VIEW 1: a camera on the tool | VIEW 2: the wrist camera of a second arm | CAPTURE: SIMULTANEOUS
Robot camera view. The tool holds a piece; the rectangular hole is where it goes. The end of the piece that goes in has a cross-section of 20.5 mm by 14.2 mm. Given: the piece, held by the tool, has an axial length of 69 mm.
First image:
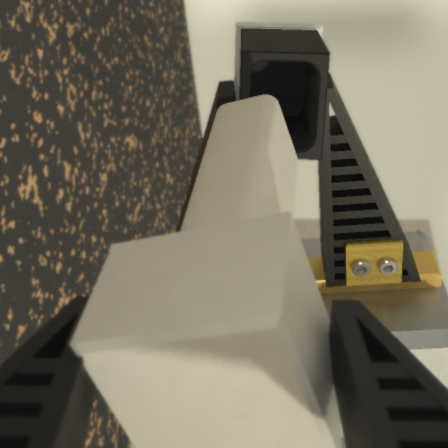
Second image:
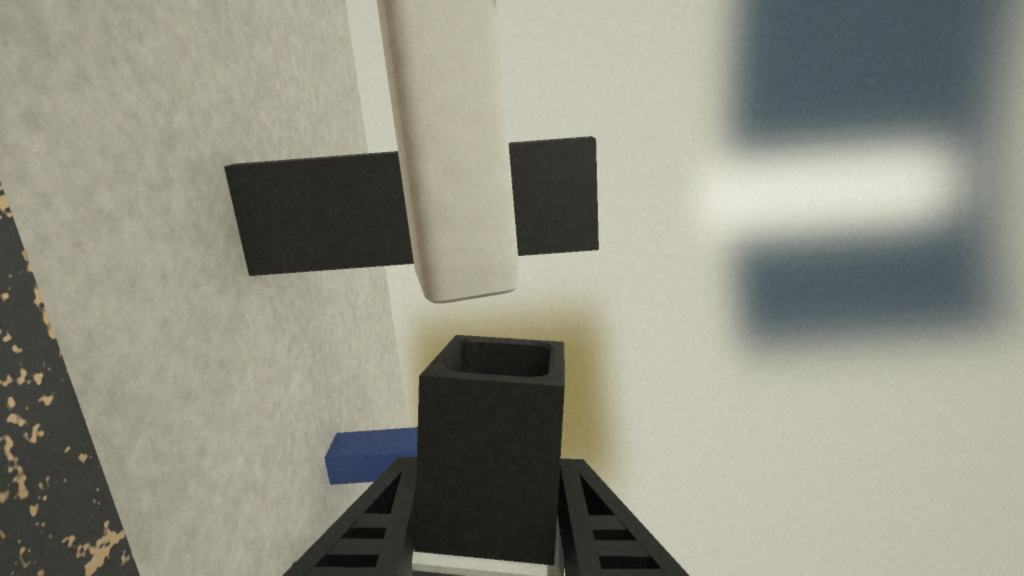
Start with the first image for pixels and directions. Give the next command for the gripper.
Swing the piece's rear end 8° right and 10° toward the camera, pivoting on its tip. Twist it 19° clockwise, as seen from its rear end. Shift the piece 6.5 mm right and 2.0 mm toward the camera. Then guide it straight in.

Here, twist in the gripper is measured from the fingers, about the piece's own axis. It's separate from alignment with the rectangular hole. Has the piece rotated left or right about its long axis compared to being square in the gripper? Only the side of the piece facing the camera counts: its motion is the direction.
left
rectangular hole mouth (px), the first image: [282, 107]
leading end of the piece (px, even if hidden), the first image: [258, 136]
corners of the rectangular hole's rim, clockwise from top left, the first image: [251, 61], [319, 63], [313, 151], [248, 149]
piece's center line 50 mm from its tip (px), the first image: [228, 302]
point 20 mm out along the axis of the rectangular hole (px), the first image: [288, 136]
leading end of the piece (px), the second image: [464, 280]
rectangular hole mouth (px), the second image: [501, 355]
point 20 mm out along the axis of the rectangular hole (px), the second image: [506, 234]
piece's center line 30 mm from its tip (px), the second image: [441, 80]
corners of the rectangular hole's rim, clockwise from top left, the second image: [465, 337], [551, 343], [548, 377], [439, 369]
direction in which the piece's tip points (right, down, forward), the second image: [0.09, 0.95, 0.31]
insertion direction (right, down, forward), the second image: [-0.04, 0.99, 0.12]
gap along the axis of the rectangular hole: 12.5 mm
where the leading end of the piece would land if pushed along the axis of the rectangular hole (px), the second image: [461, 357]
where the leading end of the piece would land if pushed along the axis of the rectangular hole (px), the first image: [257, 118]

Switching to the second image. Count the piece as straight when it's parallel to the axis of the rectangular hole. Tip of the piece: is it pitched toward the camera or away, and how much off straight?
Away, 11°
